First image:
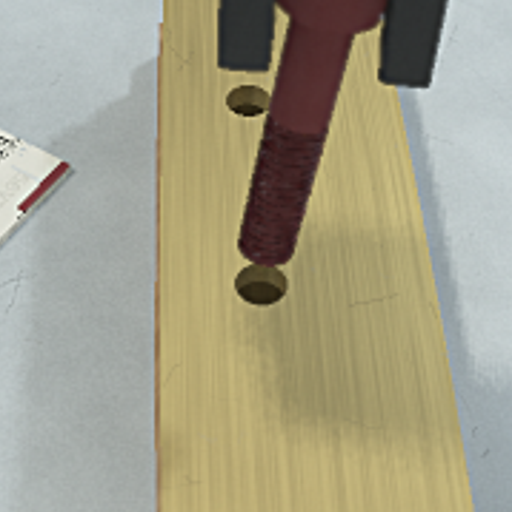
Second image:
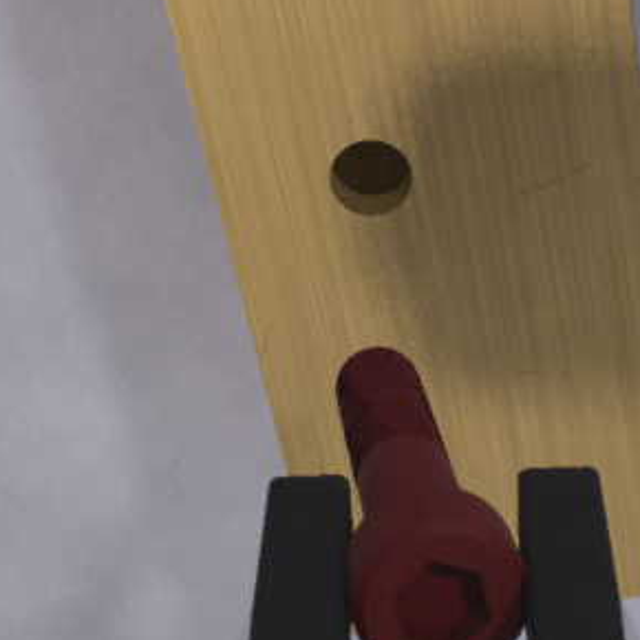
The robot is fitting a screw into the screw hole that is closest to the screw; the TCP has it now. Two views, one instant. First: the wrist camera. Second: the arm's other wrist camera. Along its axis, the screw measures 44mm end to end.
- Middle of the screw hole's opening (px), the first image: (261, 284)
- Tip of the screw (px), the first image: (265, 248)
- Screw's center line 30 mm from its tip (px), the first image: (313, 62)
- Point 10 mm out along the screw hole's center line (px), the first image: (263, 245)
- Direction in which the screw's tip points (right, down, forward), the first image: [-0.18, 0.68, 0.71]
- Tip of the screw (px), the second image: (377, 385)
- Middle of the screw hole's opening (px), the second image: (370, 178)
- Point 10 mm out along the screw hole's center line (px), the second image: (368, 220)
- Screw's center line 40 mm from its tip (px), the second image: (434, 579)
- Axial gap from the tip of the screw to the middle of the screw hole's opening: 23.0 mm
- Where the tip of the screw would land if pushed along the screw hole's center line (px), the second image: (381, 271)
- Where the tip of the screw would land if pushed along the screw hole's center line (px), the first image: (258, 340)
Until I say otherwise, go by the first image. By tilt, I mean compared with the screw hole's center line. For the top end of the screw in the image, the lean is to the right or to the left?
right
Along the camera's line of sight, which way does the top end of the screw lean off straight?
Away from the camera
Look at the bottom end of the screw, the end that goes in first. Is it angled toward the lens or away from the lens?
toward
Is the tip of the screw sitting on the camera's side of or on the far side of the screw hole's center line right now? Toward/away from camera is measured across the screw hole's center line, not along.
Camera's side
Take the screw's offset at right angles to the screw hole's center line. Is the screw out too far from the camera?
No
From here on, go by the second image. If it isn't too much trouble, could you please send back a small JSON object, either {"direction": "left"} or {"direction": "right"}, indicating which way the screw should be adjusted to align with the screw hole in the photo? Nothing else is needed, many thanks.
{"direction": "left"}
